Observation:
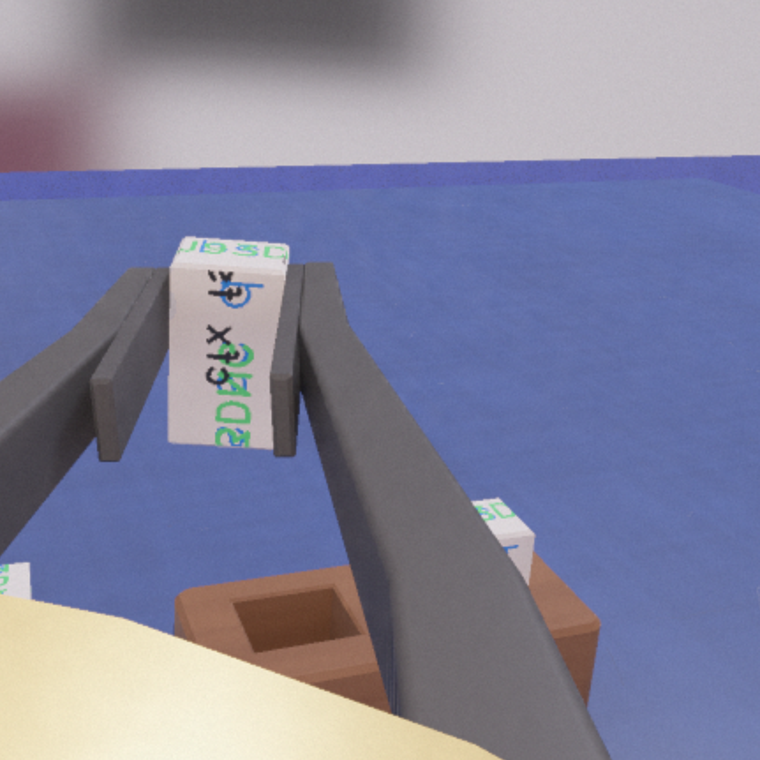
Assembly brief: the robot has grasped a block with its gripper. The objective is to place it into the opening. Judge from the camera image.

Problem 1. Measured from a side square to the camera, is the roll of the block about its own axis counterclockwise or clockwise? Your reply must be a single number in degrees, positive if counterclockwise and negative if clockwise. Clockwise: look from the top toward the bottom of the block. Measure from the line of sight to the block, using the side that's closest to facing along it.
-5
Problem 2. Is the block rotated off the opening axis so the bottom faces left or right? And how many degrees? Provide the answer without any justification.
Left, 1°
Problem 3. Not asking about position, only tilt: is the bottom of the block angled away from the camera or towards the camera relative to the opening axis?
Away
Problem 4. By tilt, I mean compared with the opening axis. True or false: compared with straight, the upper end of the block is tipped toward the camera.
True
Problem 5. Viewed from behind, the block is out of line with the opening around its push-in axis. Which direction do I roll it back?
Counterclockwise
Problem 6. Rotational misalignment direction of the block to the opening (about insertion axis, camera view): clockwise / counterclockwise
clockwise
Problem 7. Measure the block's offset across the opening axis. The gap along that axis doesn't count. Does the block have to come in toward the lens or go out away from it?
in
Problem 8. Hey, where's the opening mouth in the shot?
[296, 616]
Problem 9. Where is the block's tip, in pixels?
[225, 429]
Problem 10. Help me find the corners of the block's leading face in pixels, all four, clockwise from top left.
[182, 409], [275, 415], [270, 450], [172, 443]
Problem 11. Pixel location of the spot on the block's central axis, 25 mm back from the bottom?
[231, 274]
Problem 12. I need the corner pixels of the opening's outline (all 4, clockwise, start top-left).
[232, 600], [332, 585], [362, 632], [255, 651]
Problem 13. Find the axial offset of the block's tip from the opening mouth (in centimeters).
3.07 cm
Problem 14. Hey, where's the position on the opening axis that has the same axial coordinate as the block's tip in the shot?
[304, 440]
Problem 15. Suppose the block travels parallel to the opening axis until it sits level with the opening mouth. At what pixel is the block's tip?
[222, 602]
